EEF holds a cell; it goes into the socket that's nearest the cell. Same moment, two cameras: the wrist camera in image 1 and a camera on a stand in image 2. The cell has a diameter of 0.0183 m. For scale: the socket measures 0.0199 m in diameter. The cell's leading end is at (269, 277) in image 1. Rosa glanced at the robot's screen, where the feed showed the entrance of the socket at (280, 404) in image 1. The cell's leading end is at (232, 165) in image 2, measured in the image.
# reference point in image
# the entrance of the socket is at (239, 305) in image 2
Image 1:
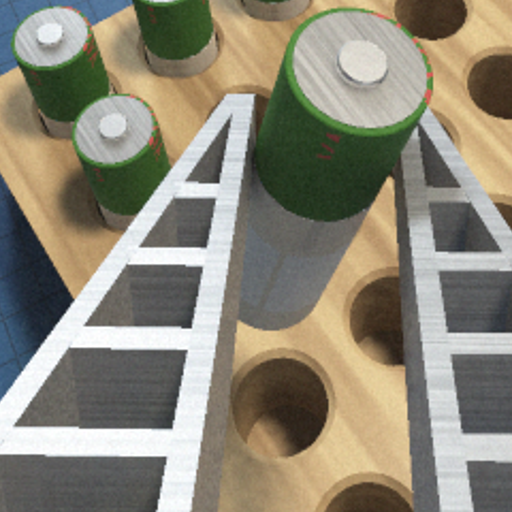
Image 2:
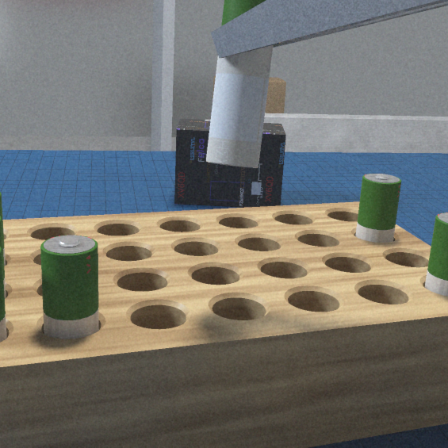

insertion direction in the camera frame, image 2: [-0.05, 0.95, 0.31]
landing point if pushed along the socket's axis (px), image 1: (284, 374)
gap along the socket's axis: 52 mm
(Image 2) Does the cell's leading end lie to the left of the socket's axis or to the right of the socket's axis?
left
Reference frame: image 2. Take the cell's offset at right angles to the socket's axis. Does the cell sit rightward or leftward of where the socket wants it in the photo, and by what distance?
Leftward, 6 mm
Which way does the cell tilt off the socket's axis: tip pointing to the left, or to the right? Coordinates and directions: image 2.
left
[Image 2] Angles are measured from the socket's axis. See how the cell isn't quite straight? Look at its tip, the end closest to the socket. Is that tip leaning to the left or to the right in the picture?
Left
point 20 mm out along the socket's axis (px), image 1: (274, 373)
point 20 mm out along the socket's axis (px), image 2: (242, 255)
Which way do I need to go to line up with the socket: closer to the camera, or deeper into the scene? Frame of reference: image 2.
Closer to the camera.
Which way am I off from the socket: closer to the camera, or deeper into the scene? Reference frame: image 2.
Deeper into the scene.
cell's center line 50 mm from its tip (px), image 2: (249, 18)
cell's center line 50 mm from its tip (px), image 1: (333, 129)
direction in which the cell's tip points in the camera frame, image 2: [-0.12, 0.99, 0.10]
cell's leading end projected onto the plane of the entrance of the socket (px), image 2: (224, 301)
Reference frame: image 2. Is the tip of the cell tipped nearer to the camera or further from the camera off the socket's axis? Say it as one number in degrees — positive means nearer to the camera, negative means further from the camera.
13
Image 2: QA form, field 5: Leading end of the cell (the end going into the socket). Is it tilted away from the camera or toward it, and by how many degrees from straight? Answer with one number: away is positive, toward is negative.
-13°
